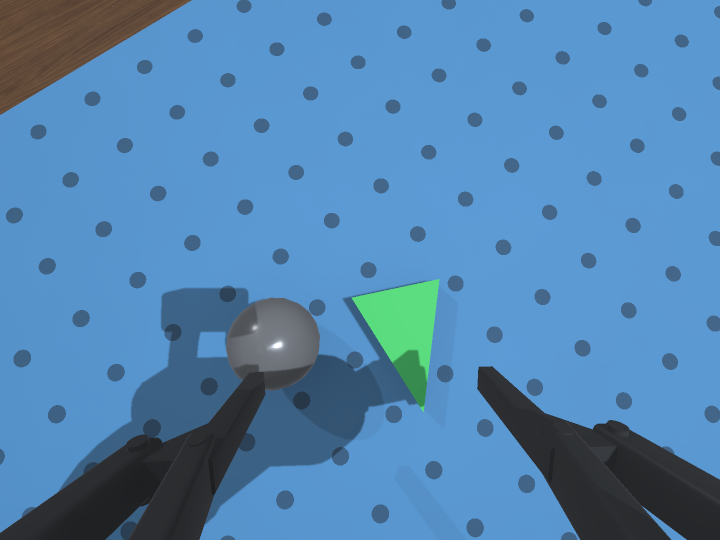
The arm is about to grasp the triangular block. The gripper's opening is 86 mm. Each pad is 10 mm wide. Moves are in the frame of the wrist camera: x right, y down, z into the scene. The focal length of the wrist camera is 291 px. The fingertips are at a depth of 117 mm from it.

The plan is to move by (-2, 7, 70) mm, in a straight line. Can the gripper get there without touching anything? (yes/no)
no

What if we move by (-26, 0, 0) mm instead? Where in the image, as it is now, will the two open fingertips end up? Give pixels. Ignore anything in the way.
(200, 383) and (414, 378)

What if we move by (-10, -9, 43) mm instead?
(271, 336) and (427, 332)

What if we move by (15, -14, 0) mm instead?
(301, 349) and (513, 344)

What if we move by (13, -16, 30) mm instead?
(310, 329) and (480, 325)

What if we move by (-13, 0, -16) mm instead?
(212, 401) and (459, 394)

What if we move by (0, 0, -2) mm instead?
(262, 386) and (480, 380)
